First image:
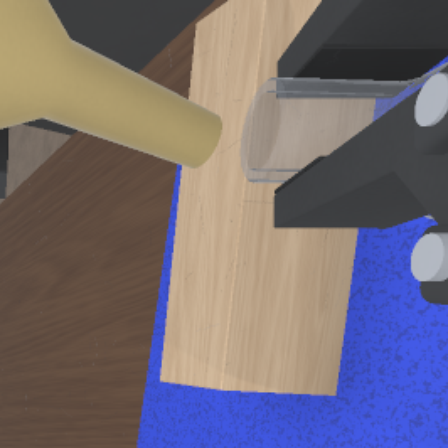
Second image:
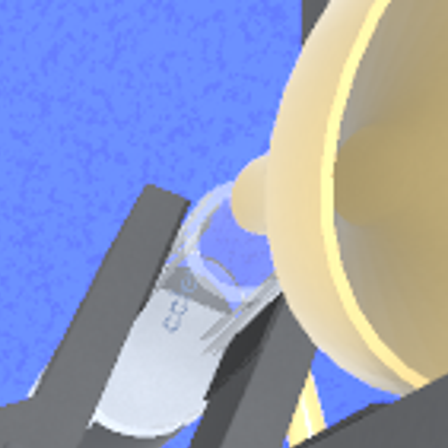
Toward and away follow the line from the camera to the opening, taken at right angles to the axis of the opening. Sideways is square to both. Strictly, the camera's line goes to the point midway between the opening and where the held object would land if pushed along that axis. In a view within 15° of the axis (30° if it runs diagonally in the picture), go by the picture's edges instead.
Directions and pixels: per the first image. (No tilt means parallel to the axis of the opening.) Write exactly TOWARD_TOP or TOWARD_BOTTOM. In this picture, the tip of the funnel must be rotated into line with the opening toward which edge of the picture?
TOWARD_TOP
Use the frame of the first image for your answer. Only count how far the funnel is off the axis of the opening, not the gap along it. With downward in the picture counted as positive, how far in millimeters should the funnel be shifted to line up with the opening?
-2 mm
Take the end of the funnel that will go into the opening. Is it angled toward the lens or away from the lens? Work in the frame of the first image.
Away from the lens
